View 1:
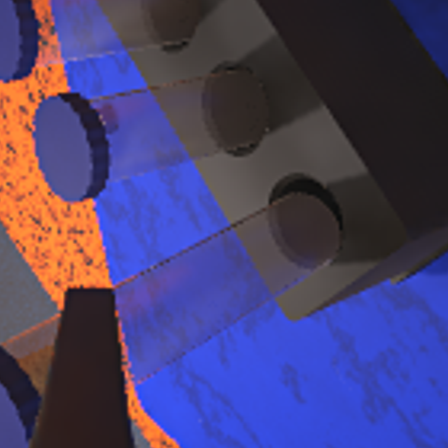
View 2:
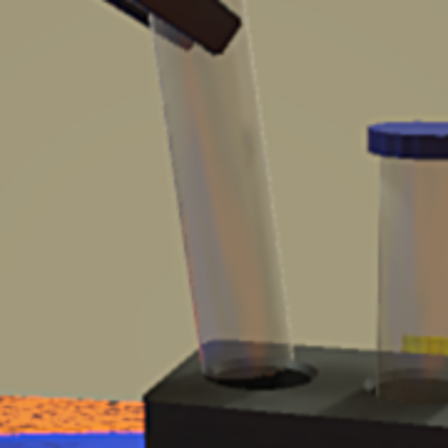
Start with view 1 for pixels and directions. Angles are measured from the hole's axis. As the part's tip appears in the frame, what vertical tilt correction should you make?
Tip tilted down

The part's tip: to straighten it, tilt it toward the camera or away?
Toward, by 4°.

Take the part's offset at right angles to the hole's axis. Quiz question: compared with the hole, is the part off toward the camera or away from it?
Toward it

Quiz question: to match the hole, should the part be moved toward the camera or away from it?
Away from it

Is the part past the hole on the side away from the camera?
No

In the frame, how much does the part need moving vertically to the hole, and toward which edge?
2.7 mm, toward the top edge

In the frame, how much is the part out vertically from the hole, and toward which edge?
2.7 mm, toward the bottom edge
